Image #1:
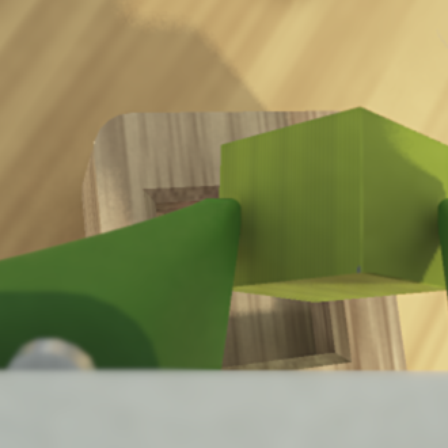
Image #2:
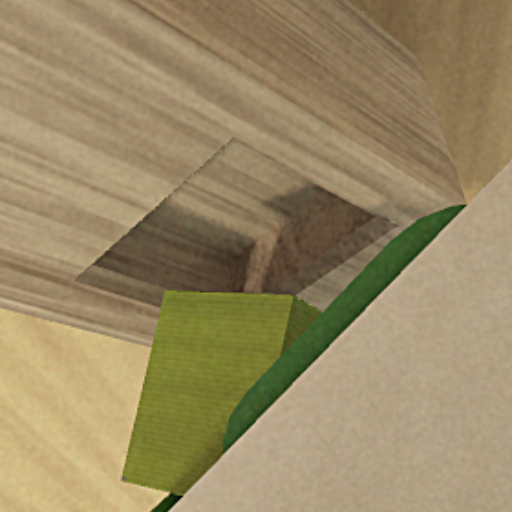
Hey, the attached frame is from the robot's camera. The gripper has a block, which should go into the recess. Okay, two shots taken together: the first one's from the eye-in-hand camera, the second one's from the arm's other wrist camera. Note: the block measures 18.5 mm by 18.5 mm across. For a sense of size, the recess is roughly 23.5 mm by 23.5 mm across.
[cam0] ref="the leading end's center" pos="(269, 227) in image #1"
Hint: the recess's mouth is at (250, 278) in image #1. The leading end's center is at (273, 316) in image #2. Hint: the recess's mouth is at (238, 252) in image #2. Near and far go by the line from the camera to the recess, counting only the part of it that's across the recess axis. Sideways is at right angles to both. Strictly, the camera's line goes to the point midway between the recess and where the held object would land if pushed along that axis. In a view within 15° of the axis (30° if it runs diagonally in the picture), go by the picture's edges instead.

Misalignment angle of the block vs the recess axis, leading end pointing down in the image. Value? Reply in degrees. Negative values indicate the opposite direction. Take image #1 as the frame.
-16
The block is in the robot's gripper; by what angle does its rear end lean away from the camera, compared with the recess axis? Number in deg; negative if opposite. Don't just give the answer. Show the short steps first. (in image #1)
Leading end at (269, 227)
20 mm back along its center line: (390, 206)
If it were straight, that would be at (319, 193)
The difference has a component of 64.0 px farther from the camera
At about 7.81 px/mm, that's 64.0 / 7.81 = 8.2 mm
Its rear end leans asin(8.2 / 20) = 24° that way, so its leading end points closer to the camera
Answer: 24
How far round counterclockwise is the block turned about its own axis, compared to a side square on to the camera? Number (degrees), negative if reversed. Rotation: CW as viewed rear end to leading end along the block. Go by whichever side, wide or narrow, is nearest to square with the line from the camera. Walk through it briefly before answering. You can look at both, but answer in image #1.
Across its leading end, its midline runs from (267, 296) to (270, 160)
Square to the camera, that would run from (281, 295) to (257, 159)
So it's rolled about 16° clockwise
Answer: -16
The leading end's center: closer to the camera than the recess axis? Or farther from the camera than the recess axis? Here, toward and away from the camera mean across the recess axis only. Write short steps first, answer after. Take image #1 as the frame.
Image #1: leading end at (269, 227), recess at (250, 278)
Image #2: leading end at (273, 316), recess at (238, 252)
Let g be the gap along the axis, d the offset away from image #1's camera, and s the offset downward in image #1
s ≈ -4.6 mm
In image #1 it looks 5.3 mm out along the axis: 0.29 g + 0.95 d + 0.07 s = 5.3
In image #2 it looks 8.1 mm out along the axis: 0.84 g + 0.49 d - 0.24 s = 8.1
Solving: g = 5.9 mm, d = 4.1 mm
Answer: farther
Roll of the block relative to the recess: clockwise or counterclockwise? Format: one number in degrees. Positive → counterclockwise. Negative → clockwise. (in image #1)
-8
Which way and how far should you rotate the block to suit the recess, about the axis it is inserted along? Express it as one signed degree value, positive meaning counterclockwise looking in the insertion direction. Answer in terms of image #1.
+8°
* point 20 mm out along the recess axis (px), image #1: (295, 255)
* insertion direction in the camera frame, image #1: [-0.36, 0.17, 0.92]
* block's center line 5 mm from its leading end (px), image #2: (264, 357)
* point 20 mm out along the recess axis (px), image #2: (274, 410)
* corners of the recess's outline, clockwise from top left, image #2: (94, 277), (235, 153), (379, 228), (240, 323)
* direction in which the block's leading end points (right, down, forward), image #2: [0.22, -0.97, 0.04]
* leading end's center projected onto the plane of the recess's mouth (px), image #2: (263, 273)
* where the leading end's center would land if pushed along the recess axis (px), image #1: (257, 235)
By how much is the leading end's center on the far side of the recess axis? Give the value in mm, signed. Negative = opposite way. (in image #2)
5.7
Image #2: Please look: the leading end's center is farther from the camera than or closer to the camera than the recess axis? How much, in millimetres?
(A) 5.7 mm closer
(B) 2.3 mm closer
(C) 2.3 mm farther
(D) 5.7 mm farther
D
